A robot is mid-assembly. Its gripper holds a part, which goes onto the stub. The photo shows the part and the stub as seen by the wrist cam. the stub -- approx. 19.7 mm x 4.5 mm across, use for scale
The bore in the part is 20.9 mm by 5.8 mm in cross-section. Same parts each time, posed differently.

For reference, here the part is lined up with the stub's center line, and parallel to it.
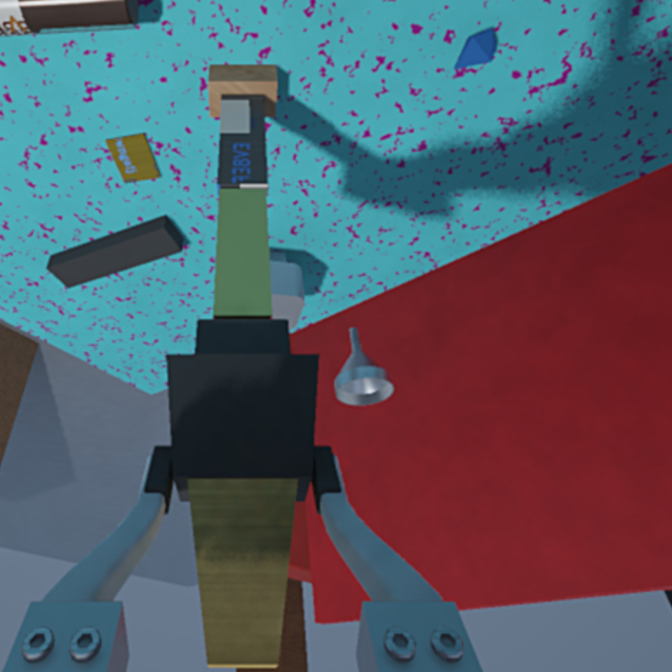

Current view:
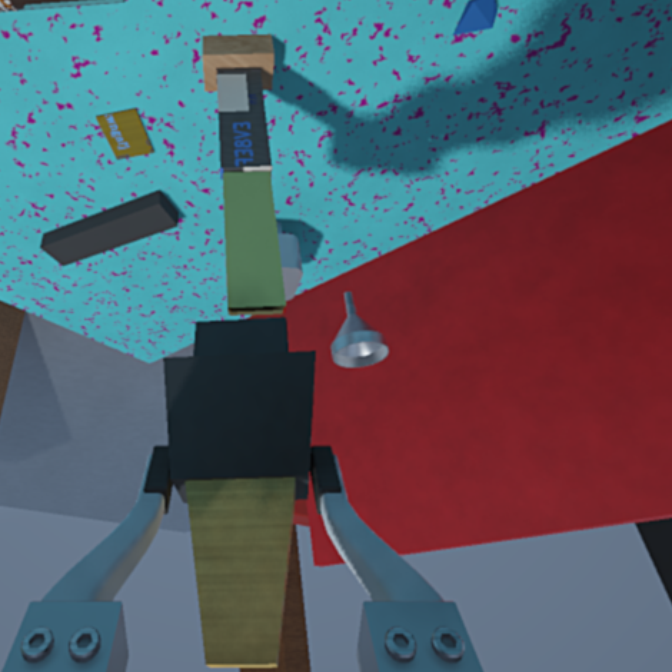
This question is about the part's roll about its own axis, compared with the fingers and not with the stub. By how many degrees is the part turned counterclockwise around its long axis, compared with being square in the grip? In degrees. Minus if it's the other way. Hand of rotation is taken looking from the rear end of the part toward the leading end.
4.9
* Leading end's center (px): (242, 331)
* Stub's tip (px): (256, 313)

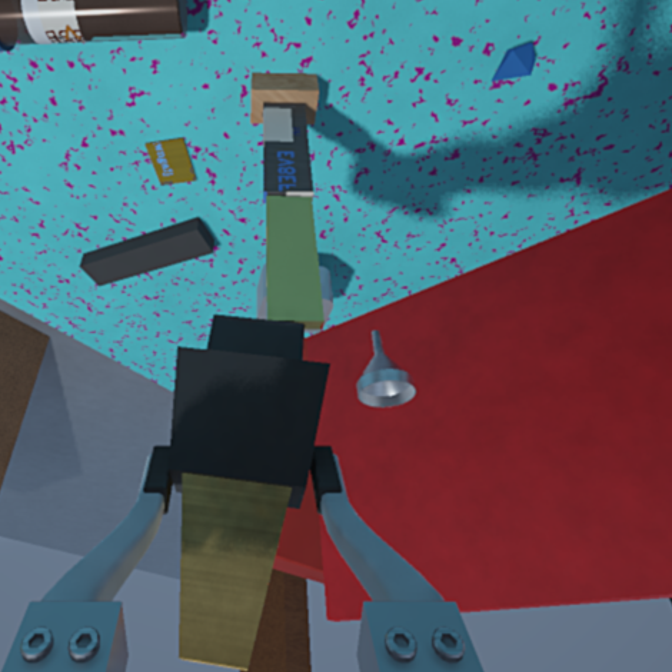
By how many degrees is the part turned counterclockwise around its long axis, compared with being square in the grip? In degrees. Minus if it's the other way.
0.1
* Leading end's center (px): (258, 330)
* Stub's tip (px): (295, 327)

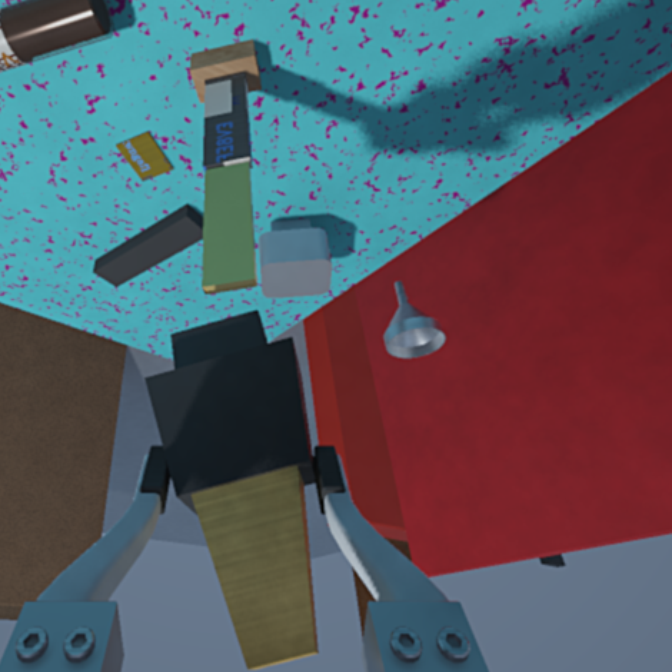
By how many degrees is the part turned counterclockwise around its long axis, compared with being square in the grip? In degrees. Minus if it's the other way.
11.8
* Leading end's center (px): (218, 332)
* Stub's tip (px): (229, 289)

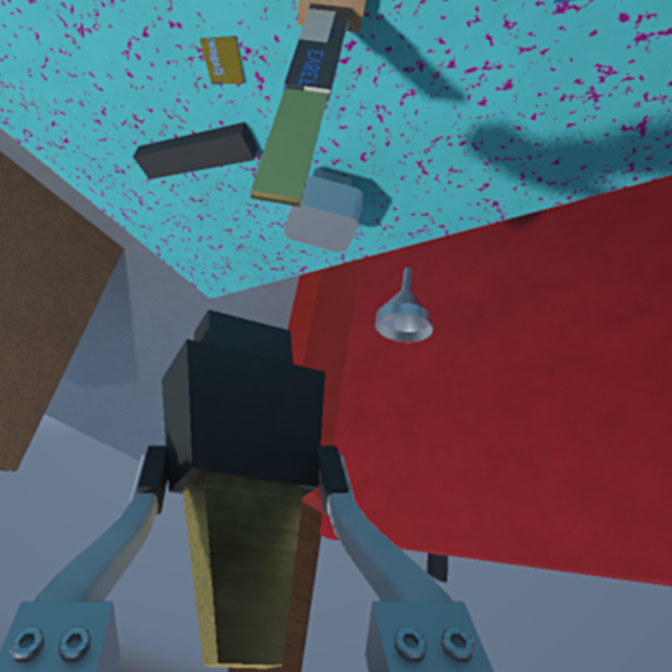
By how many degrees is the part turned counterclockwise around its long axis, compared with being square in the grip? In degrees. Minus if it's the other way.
-23.5
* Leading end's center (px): (242, 331)
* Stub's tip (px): (274, 200)

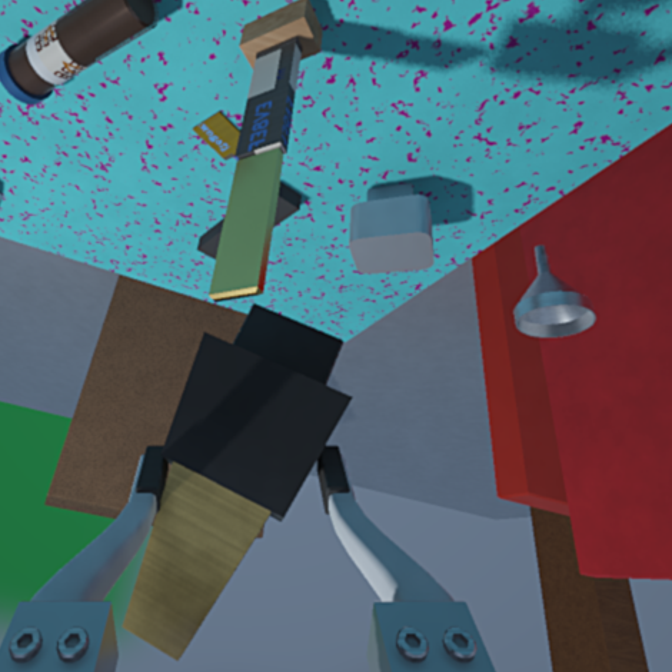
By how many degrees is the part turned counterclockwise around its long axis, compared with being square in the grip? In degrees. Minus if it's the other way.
1.9
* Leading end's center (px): (296, 329)
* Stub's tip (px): (234, 297)

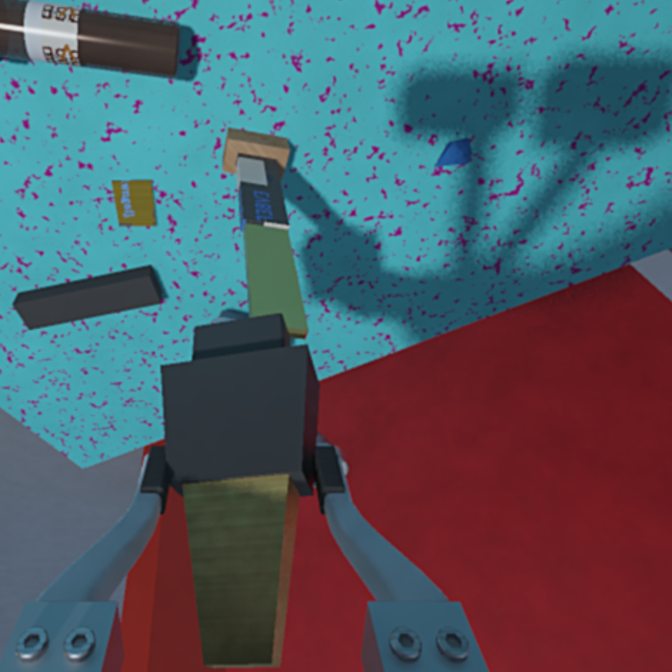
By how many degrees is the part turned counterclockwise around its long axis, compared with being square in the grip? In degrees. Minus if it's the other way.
14.8
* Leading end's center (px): (242, 331)
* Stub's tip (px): (279, 334)

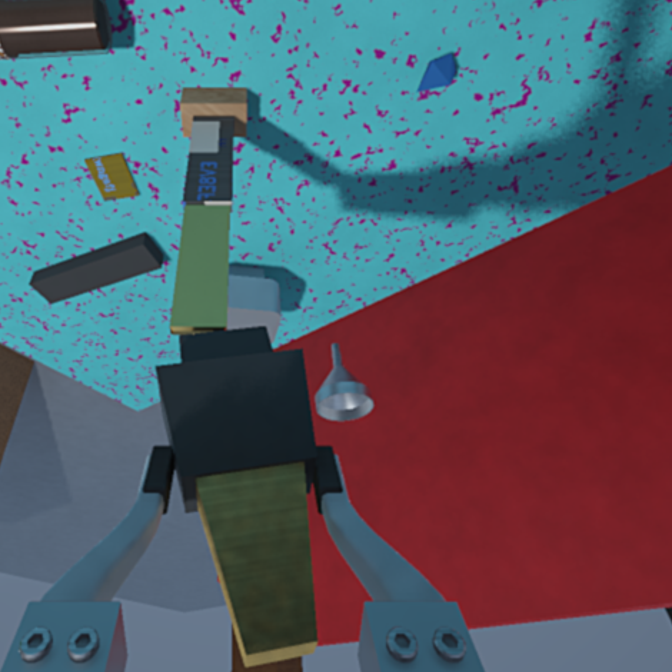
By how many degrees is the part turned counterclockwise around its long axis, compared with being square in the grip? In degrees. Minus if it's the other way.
-0.7
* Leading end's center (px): (223, 344)
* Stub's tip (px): (198, 333)
